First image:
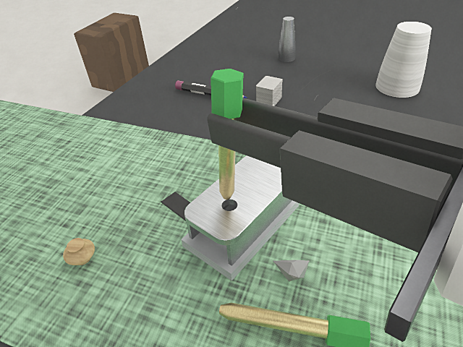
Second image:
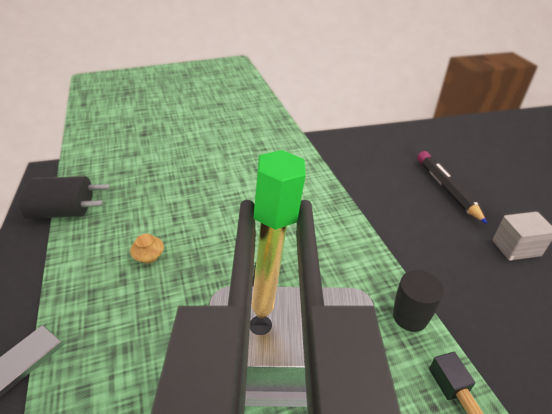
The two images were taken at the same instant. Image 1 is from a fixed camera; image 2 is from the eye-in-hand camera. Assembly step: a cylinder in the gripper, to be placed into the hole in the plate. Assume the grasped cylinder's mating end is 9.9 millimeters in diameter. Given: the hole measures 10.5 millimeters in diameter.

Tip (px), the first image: [226, 197]
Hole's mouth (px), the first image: [229, 205]
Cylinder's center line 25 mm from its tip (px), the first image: [226, 166]
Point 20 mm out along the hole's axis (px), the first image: [227, 183]
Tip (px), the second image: [261, 313]
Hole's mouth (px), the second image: [260, 325]
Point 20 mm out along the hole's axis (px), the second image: [259, 298]
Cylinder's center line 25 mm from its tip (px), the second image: [266, 278]
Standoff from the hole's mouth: 5.7 mm
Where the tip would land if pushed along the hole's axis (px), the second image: [261, 320]
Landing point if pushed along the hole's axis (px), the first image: [227, 203]
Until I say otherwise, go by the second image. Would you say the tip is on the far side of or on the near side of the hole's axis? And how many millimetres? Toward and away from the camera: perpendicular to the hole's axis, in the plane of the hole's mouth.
Far side, 2.3 mm
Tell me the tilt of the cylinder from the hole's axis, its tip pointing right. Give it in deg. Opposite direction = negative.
-5
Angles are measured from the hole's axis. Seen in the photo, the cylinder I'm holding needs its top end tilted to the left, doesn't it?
Yes
